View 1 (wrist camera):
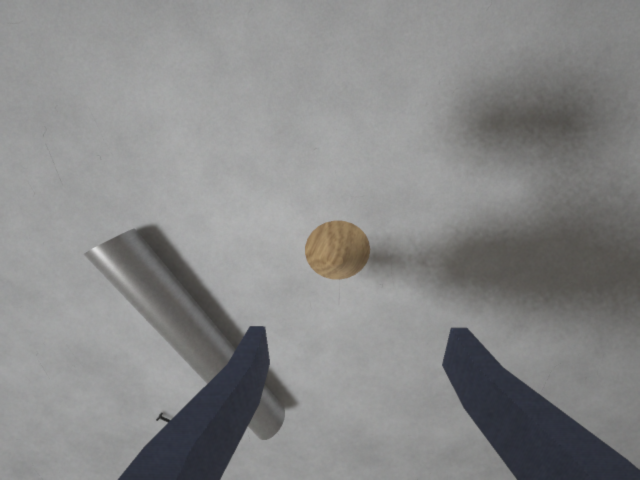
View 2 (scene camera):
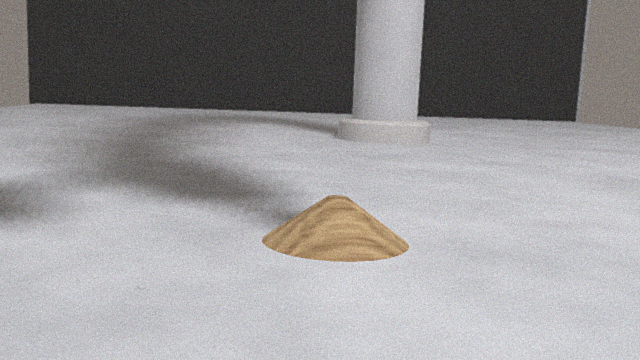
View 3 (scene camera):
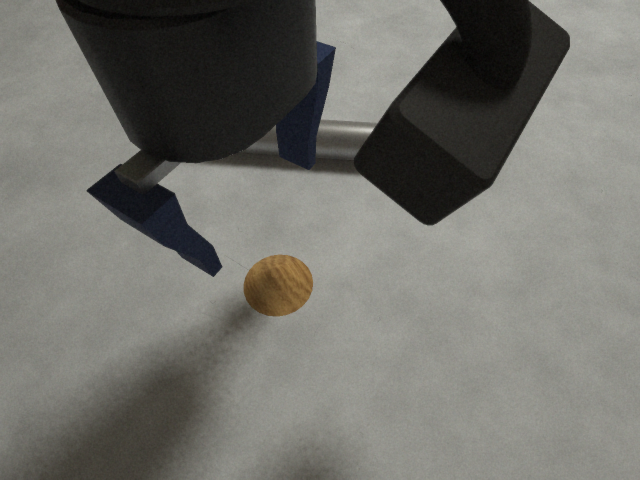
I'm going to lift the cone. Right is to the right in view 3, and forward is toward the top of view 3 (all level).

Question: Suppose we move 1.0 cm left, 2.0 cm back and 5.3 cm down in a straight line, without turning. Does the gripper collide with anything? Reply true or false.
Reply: false
